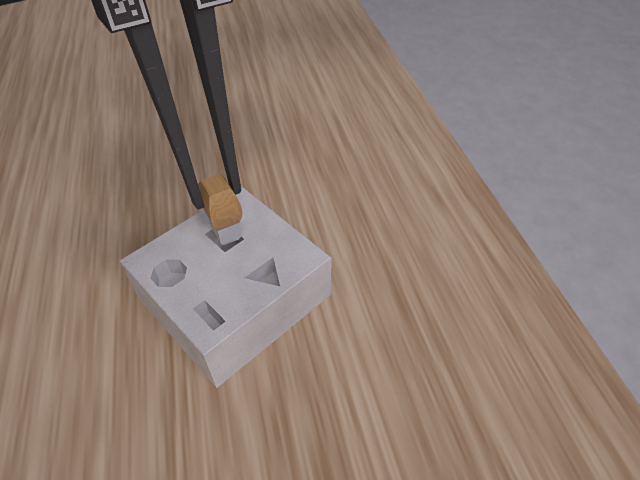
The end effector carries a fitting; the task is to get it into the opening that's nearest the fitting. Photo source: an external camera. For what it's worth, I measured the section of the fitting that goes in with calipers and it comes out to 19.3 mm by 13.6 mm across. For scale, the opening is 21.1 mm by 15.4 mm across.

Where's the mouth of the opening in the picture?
[224, 236]
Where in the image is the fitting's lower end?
[226, 234]
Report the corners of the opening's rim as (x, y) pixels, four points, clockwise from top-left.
[204, 234], [224, 221], [244, 239], [224, 252]
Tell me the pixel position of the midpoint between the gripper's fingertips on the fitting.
[217, 198]
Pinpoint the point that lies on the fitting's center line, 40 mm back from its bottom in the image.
[215, 187]
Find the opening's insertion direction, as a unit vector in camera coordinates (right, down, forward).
[0.01, 0.65, 0.76]
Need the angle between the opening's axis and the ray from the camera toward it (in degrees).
42.4°
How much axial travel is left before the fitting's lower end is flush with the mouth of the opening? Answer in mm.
5 mm
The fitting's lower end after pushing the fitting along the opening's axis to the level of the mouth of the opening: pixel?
[227, 239]
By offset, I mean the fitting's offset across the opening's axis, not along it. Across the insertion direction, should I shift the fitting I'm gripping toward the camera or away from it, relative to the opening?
I should shift it away from the camera.
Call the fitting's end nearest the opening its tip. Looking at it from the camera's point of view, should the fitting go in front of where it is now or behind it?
behind
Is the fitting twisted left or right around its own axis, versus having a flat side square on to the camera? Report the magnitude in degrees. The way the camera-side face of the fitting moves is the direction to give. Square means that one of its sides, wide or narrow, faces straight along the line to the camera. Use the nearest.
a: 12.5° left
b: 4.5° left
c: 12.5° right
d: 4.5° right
c
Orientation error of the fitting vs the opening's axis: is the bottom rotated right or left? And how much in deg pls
0.0°
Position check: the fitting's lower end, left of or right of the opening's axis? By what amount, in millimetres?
right, 2 mm
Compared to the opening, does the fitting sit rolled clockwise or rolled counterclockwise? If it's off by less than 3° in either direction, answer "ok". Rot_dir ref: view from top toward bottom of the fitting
clockwise
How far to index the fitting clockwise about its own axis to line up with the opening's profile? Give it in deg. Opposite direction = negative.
-14.9
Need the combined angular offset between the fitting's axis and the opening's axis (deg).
0.0°
